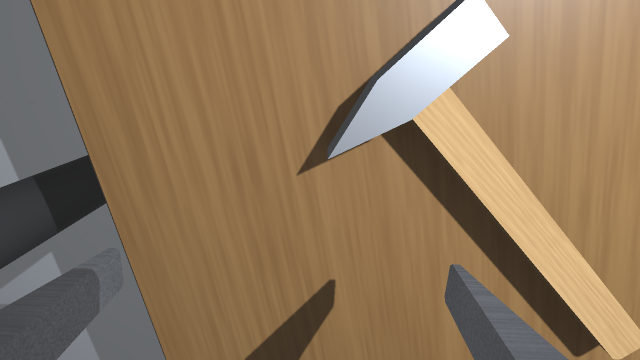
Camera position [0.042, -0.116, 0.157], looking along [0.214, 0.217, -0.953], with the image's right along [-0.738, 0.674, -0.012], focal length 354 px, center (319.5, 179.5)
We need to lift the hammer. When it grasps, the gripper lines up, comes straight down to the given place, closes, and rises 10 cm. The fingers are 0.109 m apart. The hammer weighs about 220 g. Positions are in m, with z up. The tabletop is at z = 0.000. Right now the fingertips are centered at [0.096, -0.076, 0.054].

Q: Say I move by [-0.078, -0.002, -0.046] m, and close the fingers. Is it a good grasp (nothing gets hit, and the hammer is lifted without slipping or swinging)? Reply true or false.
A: true

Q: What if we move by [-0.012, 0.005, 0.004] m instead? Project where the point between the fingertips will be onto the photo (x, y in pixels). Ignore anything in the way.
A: [321, 268]

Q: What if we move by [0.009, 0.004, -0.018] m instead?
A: [279, 267]
